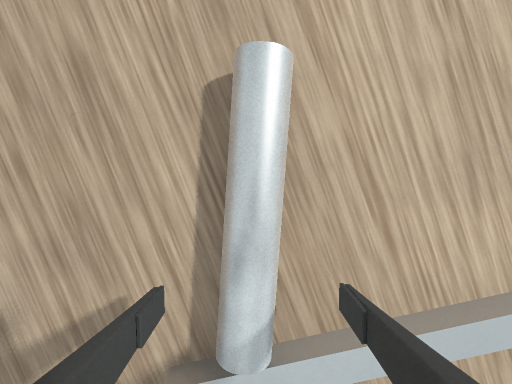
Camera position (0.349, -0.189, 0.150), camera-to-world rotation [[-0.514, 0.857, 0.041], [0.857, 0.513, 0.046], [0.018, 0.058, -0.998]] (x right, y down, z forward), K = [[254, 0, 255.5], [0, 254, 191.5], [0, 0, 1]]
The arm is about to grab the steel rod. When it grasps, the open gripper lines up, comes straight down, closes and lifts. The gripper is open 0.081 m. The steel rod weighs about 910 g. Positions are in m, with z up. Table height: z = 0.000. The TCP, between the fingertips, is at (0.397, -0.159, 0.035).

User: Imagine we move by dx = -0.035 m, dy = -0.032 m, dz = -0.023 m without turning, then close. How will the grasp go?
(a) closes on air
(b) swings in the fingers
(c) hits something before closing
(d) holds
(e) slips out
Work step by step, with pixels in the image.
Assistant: Open fingertips: (159, 194) and (308, 192)
Their height above the table: 0.012 m
Way in: clear.
The fingers overlap it by 0.019 m from their tips.
Width at the pads: 0.030 m
Once gripped, the pads press on it head-on.
Weight: about 910 g
Center of mass: (253, 210), 0.008 m horizontally from the middle of where it's gripped
The pads can hold that.
Answer: d

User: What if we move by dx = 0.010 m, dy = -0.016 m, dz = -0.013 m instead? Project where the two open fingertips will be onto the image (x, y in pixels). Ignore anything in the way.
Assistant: (136, 287) and (293, 285)

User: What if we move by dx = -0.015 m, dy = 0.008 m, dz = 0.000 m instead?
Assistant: (195, 280) and (369, 277)
